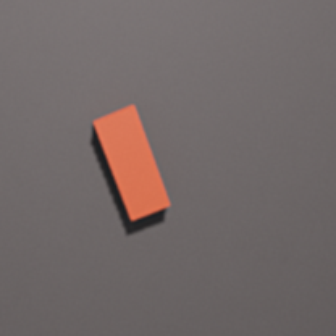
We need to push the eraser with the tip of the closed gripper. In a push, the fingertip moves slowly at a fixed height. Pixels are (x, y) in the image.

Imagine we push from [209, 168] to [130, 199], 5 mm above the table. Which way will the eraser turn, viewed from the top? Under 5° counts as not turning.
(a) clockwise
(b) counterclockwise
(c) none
a
